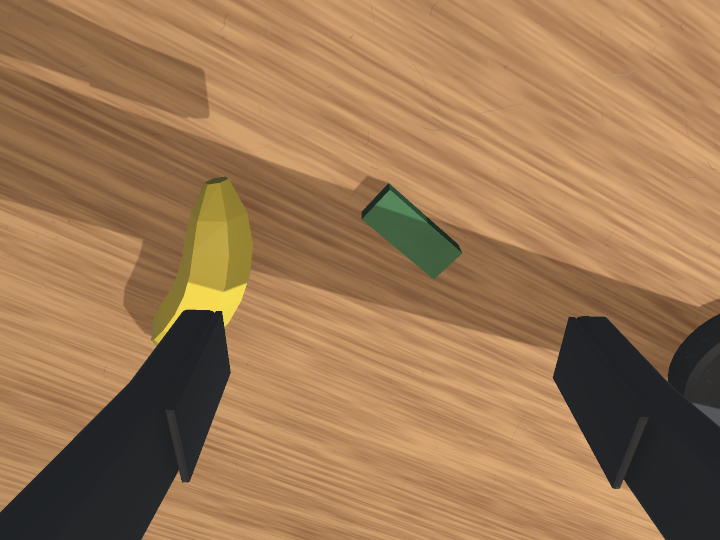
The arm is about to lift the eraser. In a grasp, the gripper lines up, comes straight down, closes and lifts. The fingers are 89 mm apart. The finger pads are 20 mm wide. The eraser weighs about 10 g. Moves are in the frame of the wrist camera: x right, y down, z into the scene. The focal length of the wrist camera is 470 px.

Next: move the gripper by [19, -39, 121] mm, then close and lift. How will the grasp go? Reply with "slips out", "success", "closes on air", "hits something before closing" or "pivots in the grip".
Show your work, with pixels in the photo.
Open fingertips: [327, 231] and [497, 234]
Their height above the table: 7 mm
Way in: clear.
The fingers overlap it by 4 mm from their tips.
Width at the pads: 53 mm
Once gripped, the pads press on it head-on.
Weight: about 10 g
Center of mass: [411, 232], 1 mm horizontally from the middle of where it's gripped
The pads can hold that.
Answer: success

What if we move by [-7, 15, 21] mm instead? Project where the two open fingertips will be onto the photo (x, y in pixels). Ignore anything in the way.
[222, 380] and [507, 385]

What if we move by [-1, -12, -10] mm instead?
[211, 298] and [573, 304]
